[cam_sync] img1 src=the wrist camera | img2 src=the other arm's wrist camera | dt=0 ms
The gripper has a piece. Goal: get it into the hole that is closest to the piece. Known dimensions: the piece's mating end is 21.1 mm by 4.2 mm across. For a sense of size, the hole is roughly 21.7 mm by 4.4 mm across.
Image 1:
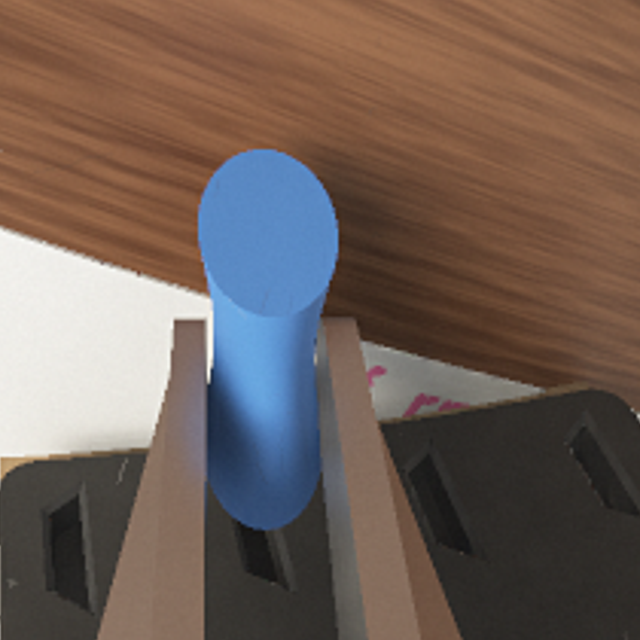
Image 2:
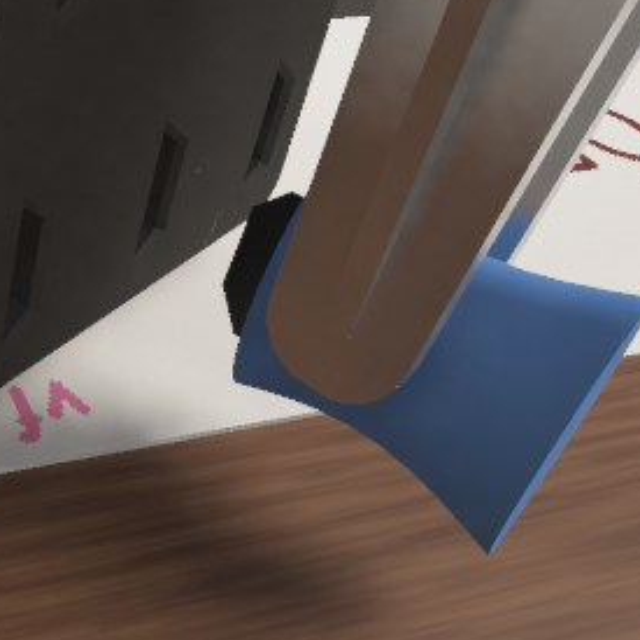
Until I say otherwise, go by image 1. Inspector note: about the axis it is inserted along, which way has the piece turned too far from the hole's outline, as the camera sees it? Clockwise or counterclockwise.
clockwise
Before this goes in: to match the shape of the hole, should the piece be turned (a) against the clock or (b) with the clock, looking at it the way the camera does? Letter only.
a
